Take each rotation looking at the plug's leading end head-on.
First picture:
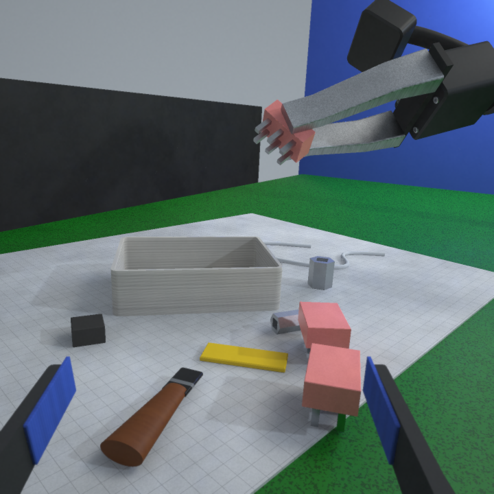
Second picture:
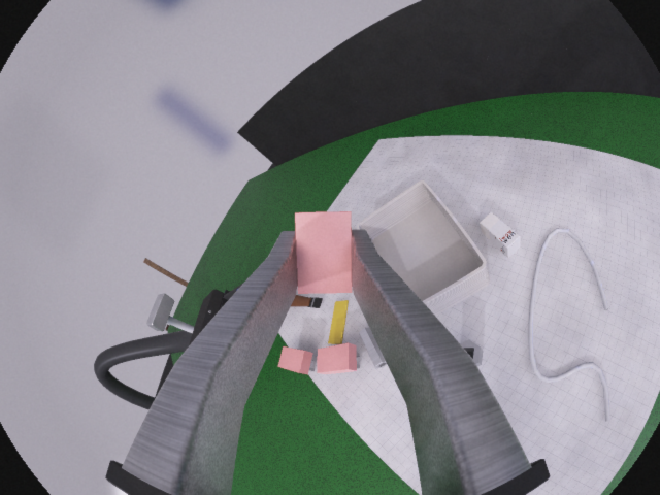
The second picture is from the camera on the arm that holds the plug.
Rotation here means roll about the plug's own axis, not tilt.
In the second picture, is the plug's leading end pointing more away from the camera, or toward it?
Away
